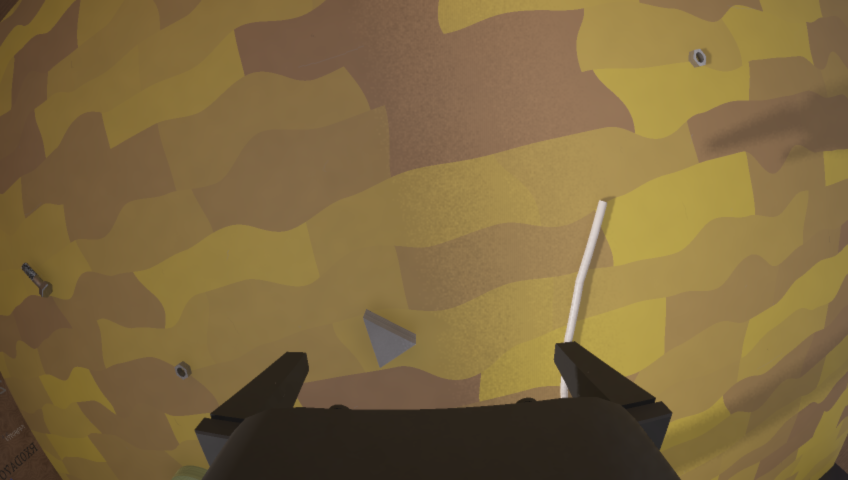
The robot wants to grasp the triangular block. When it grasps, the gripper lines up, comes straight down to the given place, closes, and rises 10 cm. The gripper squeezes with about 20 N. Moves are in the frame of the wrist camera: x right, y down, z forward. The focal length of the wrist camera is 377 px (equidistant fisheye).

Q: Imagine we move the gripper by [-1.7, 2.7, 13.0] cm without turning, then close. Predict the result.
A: It's held firmly, and lifts cleanly.

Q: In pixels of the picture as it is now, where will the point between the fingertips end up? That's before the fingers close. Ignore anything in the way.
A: [402, 337]

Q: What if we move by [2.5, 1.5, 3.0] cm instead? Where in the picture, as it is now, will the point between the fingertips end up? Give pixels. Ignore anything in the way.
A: [493, 370]

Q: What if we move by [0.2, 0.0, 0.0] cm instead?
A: [439, 360]

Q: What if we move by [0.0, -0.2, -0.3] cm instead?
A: [431, 358]

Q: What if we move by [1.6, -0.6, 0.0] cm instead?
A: [484, 342]
